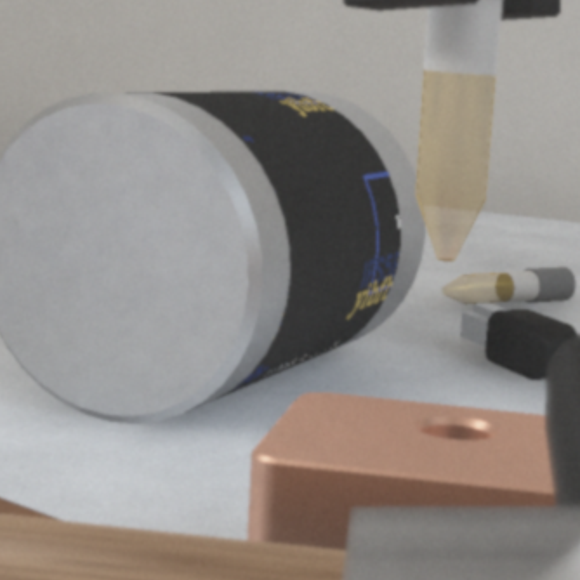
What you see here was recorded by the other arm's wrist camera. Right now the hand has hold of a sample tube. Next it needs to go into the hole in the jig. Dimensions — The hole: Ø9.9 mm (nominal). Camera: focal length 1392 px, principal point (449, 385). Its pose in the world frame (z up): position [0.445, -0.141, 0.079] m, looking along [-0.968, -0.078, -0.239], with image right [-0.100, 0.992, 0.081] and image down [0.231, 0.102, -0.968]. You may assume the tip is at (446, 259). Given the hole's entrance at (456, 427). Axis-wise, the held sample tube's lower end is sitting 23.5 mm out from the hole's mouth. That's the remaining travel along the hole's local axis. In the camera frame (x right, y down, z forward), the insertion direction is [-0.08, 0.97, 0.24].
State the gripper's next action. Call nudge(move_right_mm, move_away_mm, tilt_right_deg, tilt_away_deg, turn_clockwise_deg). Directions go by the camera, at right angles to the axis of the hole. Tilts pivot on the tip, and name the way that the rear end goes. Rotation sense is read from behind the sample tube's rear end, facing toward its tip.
nudge(3.3, 2.1, 0, 0, 0)
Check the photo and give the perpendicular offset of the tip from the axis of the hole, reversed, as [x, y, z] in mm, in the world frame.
[-2.4, 3.1, 0.0]
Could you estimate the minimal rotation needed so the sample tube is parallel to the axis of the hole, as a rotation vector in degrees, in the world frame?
[0, 0, 0]
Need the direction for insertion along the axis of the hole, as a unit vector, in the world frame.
[0.00, 0.00, -1.00]
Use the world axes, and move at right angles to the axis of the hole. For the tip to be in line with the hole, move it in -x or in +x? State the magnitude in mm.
-x, 2.4 mm
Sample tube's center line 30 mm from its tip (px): (463, 26)
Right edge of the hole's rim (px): (492, 430)
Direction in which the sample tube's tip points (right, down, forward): [-0.07, 0.97, 0.25]
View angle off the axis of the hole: 74°
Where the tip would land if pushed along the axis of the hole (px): (432, 430)
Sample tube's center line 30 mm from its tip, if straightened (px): (465, 26)
